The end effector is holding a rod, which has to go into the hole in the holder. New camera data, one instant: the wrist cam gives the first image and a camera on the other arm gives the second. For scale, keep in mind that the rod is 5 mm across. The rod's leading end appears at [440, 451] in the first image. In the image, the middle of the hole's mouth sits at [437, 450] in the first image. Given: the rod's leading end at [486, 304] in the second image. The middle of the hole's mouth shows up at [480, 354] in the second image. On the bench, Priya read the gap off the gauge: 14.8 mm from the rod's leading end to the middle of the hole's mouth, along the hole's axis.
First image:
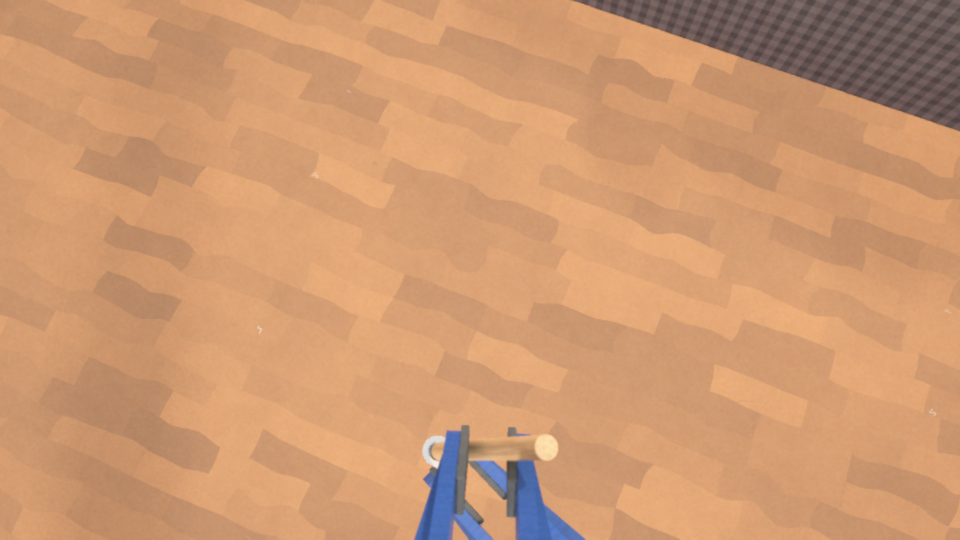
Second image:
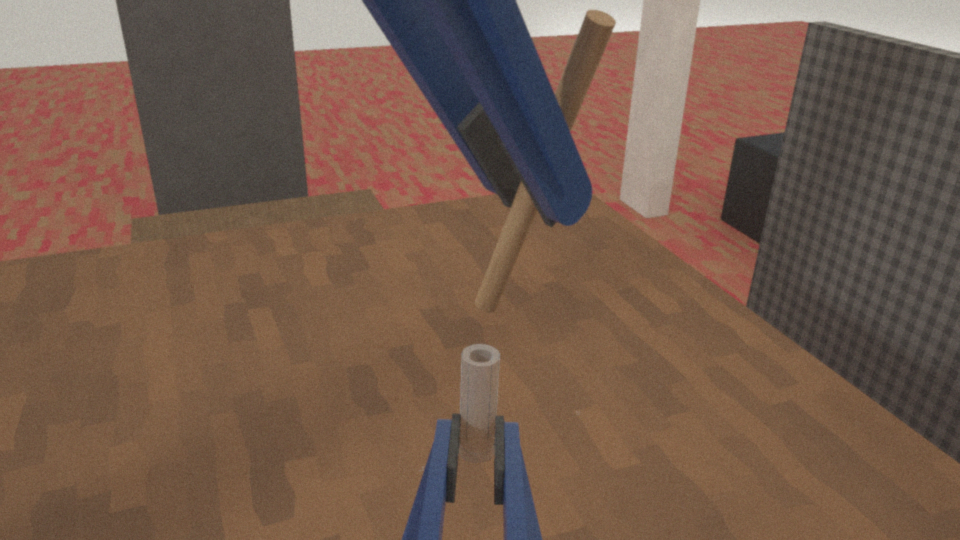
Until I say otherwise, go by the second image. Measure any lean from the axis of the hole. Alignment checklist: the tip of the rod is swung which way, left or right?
left
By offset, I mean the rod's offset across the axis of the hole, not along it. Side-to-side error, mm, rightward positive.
0.7 mm
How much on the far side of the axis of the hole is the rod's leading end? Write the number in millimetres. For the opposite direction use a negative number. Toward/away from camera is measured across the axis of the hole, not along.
-1.7
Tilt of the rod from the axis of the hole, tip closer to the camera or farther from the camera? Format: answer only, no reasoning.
Farther
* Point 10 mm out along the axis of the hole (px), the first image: [435, 449]
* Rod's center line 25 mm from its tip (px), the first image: [470, 450]
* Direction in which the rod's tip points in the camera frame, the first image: [-0.35, 0.23, 0.91]
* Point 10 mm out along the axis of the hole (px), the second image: [482, 318]
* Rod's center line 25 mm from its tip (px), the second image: [519, 222]
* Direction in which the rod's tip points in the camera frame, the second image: [-0.26, 0.68, 0.69]
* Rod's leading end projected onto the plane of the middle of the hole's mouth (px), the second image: [483, 359]
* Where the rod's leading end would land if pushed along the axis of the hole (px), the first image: [443, 453]
